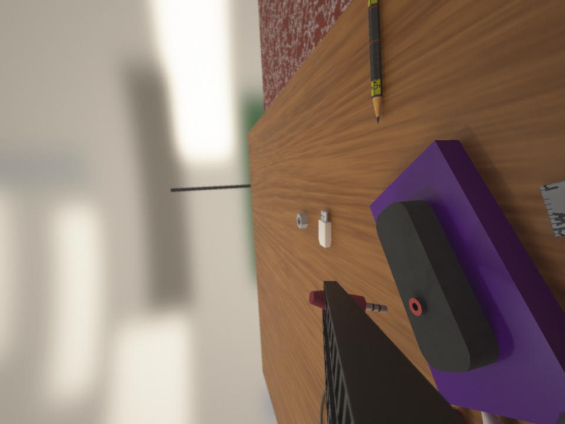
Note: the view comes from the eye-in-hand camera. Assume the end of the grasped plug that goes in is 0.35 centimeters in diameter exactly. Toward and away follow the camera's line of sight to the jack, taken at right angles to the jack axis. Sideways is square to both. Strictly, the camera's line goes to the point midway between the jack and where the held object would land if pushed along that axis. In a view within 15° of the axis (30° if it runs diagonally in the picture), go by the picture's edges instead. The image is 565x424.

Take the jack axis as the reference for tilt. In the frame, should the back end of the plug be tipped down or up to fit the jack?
down

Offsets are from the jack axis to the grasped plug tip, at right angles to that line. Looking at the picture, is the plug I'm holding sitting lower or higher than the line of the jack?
higher

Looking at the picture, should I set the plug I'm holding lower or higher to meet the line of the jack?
lower

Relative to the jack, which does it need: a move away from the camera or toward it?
toward

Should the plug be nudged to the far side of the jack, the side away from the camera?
No

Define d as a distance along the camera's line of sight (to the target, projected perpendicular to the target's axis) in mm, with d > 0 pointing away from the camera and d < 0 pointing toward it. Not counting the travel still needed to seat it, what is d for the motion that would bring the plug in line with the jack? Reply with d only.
-1.7
